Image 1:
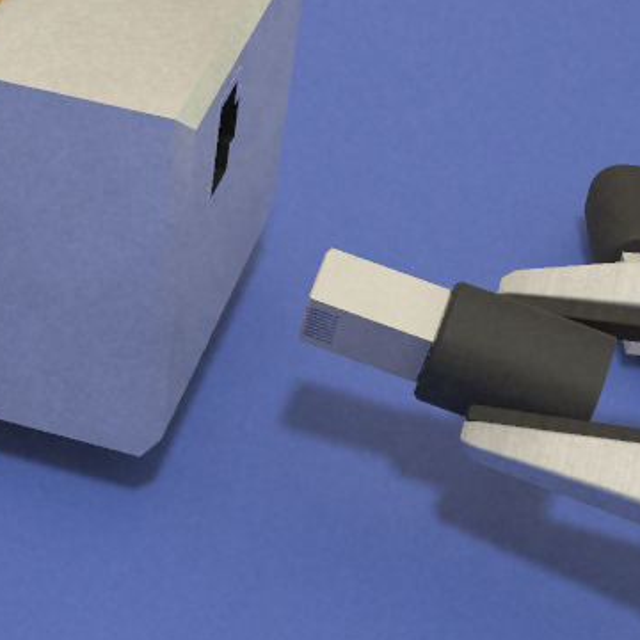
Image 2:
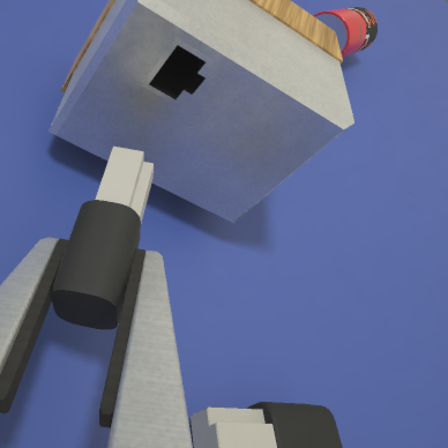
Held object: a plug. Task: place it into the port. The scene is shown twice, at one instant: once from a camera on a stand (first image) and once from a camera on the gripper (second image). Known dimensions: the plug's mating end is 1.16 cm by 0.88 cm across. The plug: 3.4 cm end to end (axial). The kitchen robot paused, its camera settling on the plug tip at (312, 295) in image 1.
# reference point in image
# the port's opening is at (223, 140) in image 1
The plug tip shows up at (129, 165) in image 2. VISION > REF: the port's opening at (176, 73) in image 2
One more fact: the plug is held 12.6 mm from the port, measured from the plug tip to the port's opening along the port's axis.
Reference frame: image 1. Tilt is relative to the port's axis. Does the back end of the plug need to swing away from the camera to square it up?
No

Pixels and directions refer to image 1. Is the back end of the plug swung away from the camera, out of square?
Yes

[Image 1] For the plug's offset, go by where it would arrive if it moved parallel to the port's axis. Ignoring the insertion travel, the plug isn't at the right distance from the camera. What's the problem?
It's too far from the camera.

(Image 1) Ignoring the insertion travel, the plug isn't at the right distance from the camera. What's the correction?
Bring it closer to the camera.

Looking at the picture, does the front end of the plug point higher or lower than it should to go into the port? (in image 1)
higher

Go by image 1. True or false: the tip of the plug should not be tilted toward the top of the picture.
True

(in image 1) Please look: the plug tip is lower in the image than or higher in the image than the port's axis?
Lower

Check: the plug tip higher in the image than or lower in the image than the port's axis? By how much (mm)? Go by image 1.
15.0 mm lower

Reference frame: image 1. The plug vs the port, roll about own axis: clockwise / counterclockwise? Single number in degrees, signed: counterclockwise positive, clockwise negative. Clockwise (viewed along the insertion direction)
27

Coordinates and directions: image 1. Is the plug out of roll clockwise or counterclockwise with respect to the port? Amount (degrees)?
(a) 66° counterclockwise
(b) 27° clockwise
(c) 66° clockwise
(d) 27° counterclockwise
d

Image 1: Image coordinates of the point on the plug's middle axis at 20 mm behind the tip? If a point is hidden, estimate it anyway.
(475, 354)

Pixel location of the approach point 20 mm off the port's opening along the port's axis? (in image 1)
(398, 179)

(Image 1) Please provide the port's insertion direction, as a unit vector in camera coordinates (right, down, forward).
[-0.94, -0.24, 0.23]

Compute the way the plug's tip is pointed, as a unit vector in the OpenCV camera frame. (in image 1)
[-0.93, -0.34, 0.16]

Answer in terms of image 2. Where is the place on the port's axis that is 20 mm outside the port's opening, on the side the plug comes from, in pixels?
(166, 134)

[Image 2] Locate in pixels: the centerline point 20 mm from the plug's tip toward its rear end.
(105, 243)

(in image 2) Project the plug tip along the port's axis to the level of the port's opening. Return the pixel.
(137, 128)

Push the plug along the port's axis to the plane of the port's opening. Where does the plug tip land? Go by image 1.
(208, 270)
